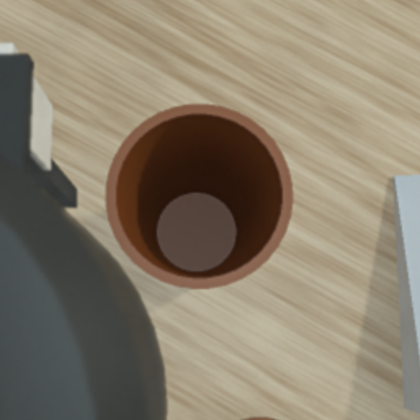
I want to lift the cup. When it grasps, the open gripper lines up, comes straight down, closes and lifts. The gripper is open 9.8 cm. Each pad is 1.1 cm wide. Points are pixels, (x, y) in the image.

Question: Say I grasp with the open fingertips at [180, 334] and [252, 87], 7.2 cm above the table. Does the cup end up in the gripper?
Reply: Yes.
